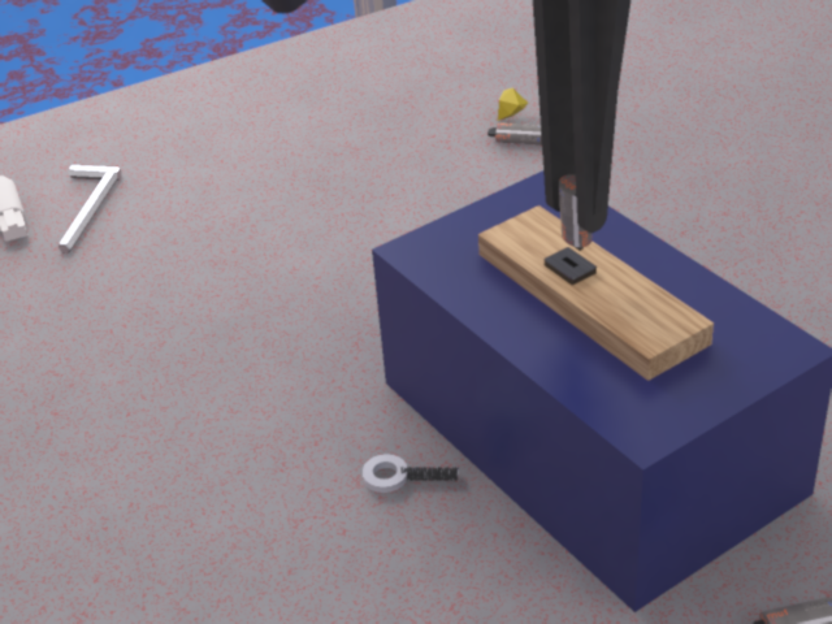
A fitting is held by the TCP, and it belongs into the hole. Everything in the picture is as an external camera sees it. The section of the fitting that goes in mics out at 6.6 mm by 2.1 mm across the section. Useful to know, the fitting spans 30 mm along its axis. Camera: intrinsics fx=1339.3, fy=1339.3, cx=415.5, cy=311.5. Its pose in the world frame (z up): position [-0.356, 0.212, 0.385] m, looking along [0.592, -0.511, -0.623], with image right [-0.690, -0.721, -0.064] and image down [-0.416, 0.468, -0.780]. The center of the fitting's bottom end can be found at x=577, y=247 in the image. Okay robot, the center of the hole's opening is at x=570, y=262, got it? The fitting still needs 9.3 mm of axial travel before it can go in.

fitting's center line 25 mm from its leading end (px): x=575, y=195
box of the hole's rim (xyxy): [561, 256, 579, 267]
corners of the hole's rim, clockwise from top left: x=561, y=259, x=566, y=256, x=579, y=265, x=573, y=267
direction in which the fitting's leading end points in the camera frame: [0.12, 0.69, 0.71]
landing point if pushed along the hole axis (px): x=576, y=267
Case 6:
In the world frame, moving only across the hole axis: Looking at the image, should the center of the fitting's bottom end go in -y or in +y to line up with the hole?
-y
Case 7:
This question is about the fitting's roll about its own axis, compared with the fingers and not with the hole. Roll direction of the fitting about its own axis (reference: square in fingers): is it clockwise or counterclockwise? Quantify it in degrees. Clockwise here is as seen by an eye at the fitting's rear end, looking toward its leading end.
Unclear from this view: probably between 10° clockwise and 19° counterclockwise. I'd look again from closer, or from another side.
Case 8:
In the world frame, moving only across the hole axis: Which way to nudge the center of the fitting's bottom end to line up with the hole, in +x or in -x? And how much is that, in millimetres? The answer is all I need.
+x, 4.2 mm
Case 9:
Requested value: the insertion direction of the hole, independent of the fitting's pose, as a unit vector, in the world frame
[0.00, 0.00, -1.00]
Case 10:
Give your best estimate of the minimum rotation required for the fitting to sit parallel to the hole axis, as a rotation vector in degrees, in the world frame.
[7, 3, 0]
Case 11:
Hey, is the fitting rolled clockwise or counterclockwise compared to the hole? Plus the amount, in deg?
Unclear from this view: somewhere between 24° clockwise and 5° counterclockwise. I'd look again from closer, or from another side.
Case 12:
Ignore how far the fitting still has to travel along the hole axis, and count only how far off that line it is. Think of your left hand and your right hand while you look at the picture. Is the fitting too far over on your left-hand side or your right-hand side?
It's too far over on the right-hand side.
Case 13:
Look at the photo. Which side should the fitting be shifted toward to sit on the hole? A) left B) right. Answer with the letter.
A
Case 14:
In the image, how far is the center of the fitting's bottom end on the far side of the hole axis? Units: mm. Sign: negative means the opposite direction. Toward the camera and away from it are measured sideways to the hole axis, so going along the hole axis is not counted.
-3.5
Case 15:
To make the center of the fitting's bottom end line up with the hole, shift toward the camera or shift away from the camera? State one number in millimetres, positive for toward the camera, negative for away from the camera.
-3.5
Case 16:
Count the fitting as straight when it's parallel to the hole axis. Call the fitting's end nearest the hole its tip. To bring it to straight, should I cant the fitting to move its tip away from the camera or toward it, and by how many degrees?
Tip toward the camera, 7°
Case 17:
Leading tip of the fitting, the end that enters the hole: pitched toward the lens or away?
Away
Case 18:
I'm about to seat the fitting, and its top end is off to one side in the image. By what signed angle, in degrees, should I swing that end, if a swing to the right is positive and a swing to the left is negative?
2°
